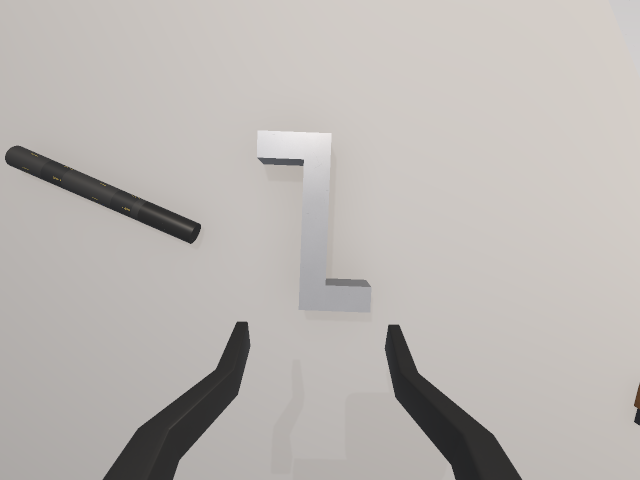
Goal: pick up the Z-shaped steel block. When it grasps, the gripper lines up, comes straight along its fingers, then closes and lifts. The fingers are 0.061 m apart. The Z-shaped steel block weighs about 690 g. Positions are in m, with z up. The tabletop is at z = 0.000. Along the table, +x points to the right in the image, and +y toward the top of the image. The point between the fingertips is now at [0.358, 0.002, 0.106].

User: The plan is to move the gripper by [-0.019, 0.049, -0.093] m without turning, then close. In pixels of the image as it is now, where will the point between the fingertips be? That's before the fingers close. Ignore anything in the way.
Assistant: [292, 223]

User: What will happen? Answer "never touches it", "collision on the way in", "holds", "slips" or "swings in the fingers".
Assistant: holds

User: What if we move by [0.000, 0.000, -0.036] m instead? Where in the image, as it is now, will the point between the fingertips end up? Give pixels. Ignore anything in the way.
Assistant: [318, 312]

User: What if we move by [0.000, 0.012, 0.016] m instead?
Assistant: [317, 321]
